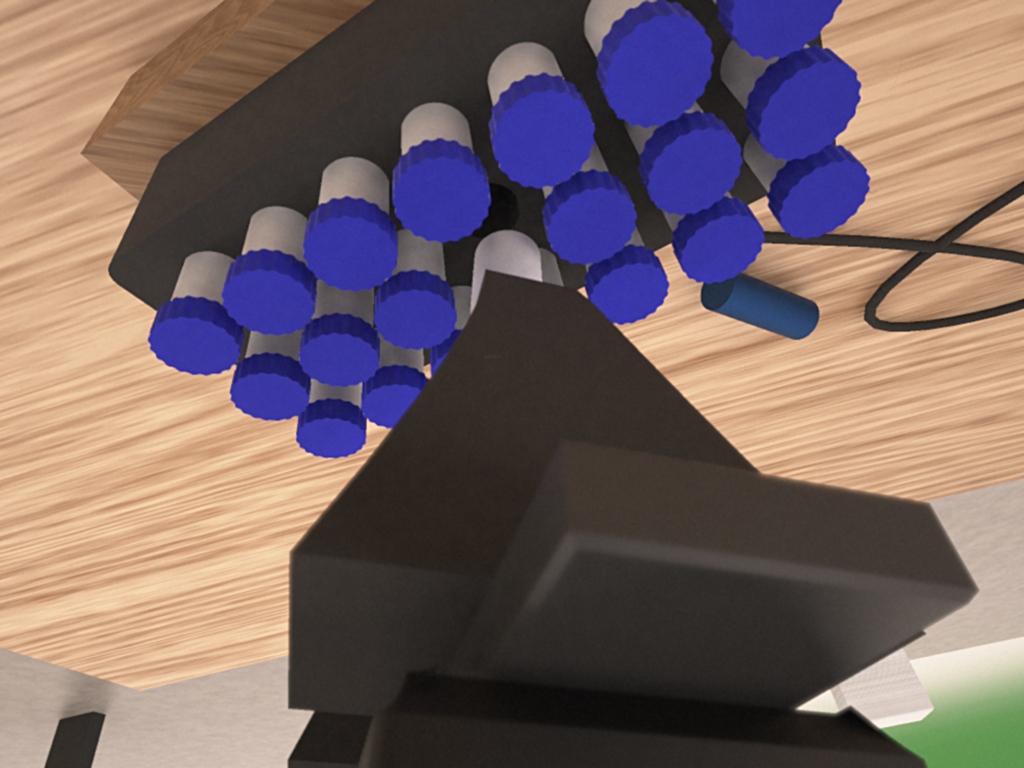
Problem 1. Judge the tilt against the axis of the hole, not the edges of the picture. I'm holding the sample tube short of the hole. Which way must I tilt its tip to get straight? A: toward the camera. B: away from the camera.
A
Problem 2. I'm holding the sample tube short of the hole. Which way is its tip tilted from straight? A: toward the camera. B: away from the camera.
B
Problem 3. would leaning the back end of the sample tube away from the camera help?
yes
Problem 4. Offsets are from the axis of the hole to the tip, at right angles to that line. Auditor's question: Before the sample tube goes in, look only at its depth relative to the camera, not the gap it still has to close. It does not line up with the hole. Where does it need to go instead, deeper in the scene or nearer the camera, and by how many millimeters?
Nearer the camera, 2 mm
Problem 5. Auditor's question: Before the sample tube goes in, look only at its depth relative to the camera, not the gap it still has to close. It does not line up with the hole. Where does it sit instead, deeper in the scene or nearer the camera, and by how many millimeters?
Deeper in the scene, 2 mm
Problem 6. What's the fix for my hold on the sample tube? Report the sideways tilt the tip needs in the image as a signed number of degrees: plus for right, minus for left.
-7°
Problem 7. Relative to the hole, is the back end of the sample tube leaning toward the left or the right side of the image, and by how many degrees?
Toward the left side, 7 degrees
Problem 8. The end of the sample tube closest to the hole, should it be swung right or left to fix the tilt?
It should be swung left.
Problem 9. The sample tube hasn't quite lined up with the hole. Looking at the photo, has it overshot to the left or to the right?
It has overshot to the right.
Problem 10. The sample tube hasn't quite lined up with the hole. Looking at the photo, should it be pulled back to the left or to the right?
It should be pulled back to the left.
